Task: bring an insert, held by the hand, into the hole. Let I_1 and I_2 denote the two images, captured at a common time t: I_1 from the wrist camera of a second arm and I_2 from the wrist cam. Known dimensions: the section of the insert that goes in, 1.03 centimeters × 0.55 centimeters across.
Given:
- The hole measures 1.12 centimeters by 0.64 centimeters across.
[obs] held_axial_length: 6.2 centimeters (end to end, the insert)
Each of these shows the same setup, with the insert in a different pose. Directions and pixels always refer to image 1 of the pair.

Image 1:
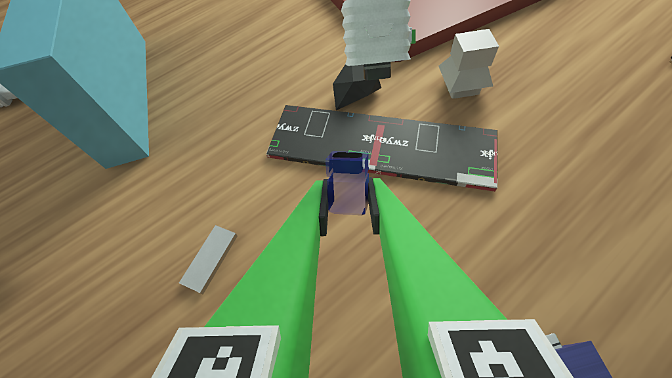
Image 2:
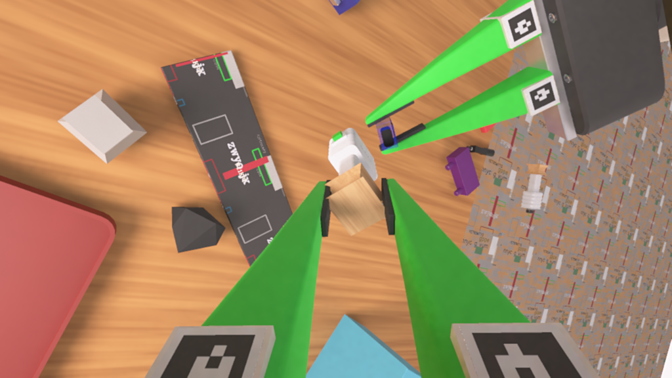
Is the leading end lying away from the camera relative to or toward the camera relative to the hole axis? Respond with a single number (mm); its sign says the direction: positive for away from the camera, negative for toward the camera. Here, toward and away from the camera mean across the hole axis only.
18.8

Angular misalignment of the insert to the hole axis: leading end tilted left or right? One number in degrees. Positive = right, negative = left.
3

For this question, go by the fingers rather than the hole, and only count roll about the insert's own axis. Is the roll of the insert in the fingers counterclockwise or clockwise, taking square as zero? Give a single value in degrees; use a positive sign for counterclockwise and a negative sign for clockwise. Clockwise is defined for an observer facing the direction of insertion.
31
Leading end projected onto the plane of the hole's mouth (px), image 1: (377, 140)
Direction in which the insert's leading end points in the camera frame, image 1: [0.10, 0.90, 0.42]

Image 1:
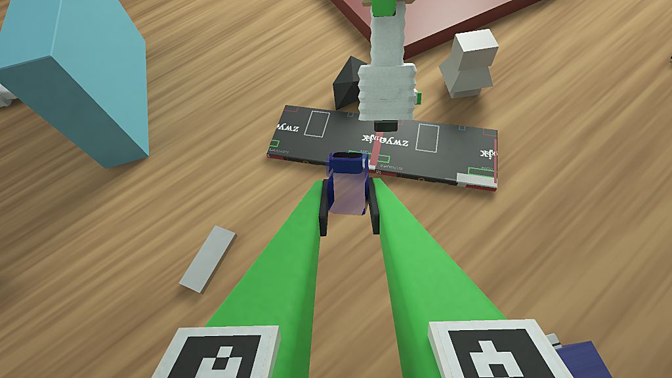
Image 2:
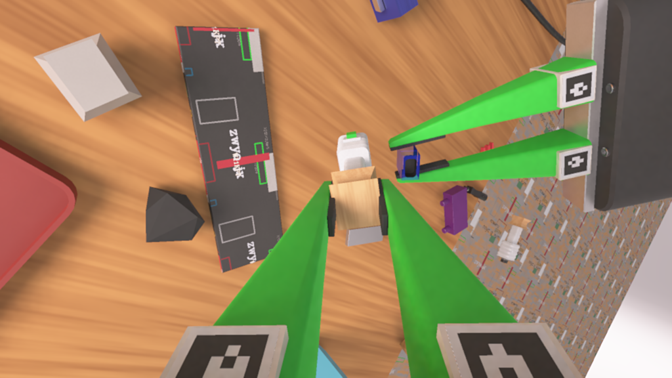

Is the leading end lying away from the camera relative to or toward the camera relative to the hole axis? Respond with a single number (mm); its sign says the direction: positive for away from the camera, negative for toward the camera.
28.7

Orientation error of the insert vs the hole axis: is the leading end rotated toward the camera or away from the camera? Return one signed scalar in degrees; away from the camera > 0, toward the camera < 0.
0

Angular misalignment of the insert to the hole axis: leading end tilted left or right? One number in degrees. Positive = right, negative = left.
0

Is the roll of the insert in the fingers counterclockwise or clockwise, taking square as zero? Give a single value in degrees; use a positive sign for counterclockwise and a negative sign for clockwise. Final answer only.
7
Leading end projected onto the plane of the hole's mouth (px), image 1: (385, 134)
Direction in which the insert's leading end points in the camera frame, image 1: [0.05, 0.90, 0.42]

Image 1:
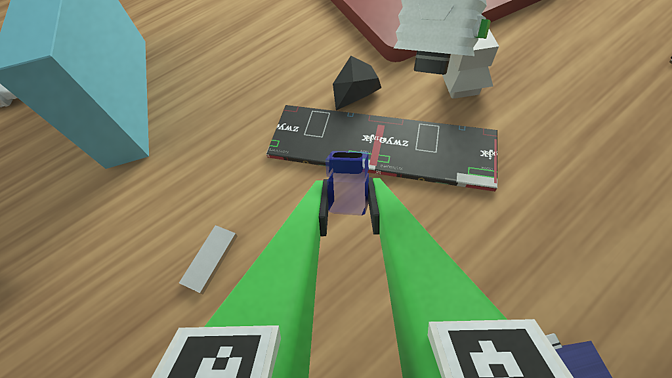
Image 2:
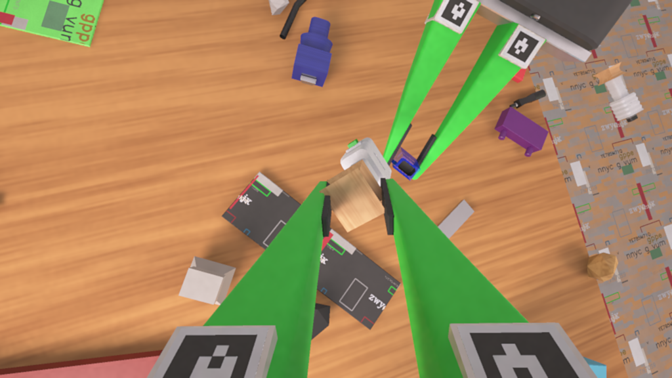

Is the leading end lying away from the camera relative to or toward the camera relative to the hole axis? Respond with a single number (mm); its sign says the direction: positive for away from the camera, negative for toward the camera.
-0.1

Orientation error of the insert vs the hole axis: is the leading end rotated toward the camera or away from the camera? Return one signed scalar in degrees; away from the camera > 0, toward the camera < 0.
-1

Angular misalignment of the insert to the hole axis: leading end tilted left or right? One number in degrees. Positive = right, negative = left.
-8

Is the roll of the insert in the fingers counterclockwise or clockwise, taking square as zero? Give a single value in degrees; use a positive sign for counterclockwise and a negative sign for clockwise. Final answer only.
31
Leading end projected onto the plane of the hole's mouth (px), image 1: (424, 155)
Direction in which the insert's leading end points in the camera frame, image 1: [-0.09, 0.90, 0.42]

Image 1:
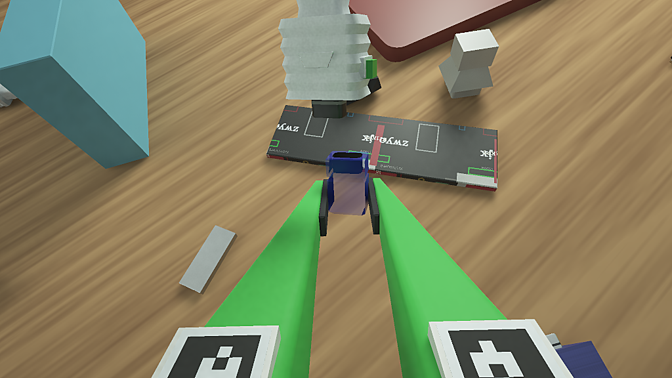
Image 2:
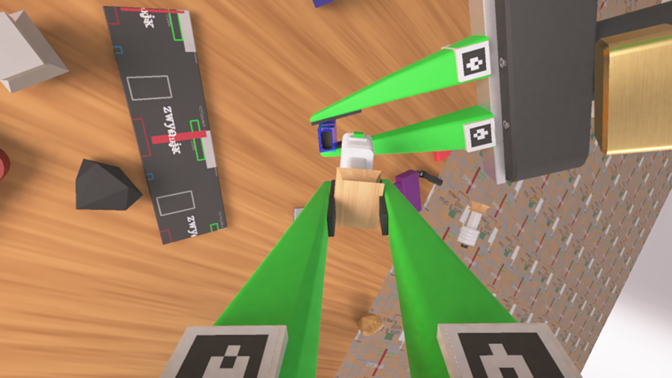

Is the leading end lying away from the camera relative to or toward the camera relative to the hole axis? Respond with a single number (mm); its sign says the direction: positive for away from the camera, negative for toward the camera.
-15.9

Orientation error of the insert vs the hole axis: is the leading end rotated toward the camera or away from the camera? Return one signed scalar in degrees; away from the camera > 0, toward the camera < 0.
0

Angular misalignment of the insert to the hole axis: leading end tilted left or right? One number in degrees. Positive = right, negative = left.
0

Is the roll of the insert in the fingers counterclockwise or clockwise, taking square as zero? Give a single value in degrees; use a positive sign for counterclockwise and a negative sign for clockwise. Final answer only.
-8
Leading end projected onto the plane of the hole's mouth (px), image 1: (332, 170)
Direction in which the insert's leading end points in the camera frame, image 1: [0.05, 0.90, 0.42]

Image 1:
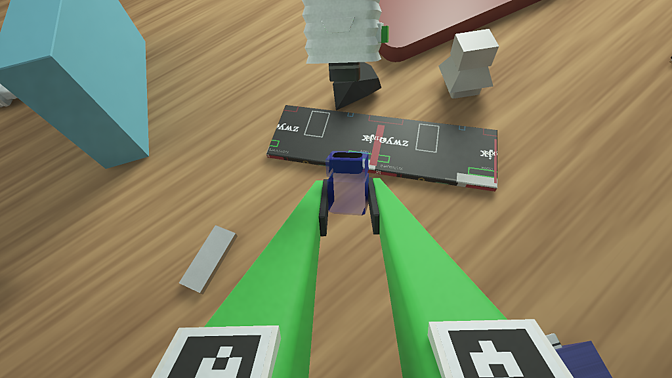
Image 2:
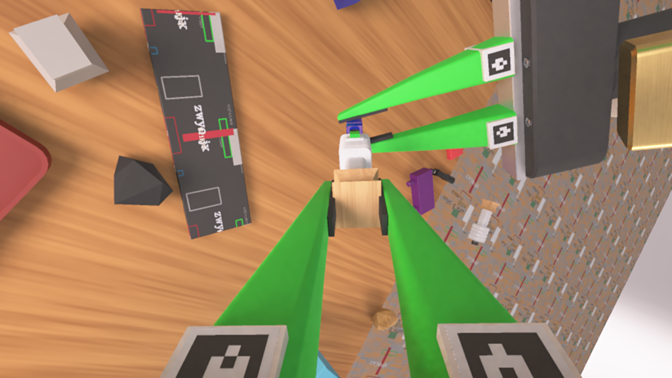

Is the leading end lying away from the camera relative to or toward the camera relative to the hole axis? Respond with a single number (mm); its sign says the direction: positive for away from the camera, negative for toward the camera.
0.0

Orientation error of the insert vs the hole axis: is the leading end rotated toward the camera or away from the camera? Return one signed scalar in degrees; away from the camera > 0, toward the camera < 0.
0

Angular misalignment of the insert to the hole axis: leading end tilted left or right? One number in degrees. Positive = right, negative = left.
0

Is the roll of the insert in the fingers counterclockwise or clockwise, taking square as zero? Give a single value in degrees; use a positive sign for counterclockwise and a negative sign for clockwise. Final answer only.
0
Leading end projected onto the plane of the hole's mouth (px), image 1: (347, 155)
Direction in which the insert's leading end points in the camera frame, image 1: [0.05, 0.90, 0.42]

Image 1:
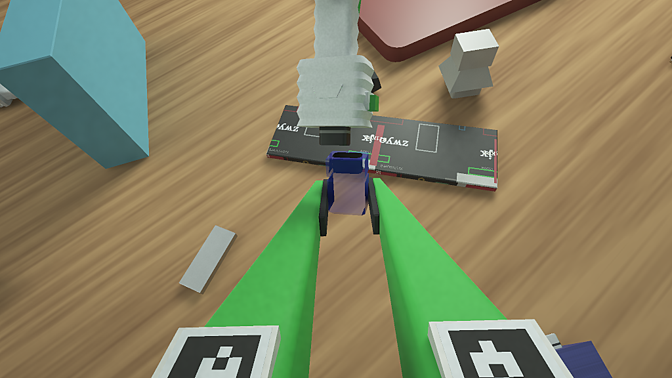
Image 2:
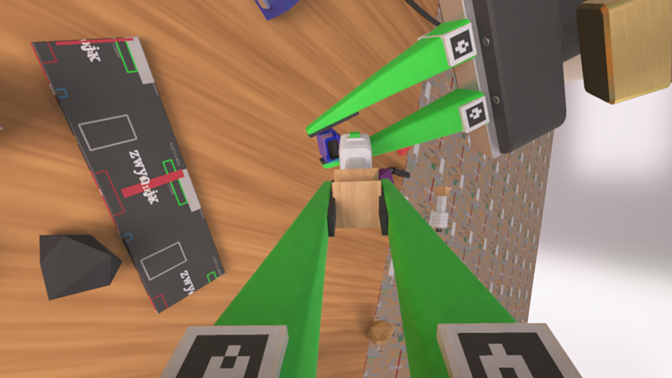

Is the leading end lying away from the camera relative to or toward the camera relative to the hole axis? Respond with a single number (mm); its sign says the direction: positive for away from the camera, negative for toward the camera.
-9.3

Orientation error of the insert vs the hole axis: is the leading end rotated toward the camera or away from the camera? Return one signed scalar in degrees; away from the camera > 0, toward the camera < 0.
-16

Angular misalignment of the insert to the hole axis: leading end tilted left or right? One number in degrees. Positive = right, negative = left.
-3

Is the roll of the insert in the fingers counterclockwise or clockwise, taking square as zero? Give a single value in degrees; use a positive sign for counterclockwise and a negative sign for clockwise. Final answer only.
0
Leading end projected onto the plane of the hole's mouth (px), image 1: (335, 163)
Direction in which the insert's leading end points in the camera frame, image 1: [-0.02, 0.99, 0.15]
